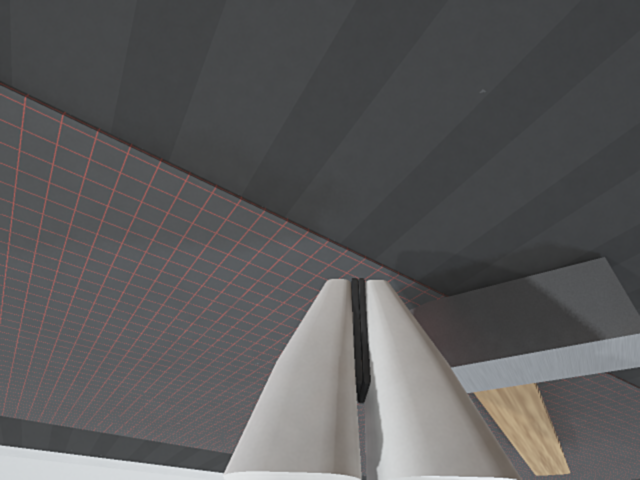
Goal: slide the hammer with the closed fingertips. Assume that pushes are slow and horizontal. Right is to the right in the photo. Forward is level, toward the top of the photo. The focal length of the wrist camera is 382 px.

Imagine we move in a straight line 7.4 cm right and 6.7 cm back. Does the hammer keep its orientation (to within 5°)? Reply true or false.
true

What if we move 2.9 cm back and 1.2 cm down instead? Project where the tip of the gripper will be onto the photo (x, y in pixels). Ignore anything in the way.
[349, 308]

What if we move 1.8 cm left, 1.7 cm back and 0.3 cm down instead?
[297, 312]
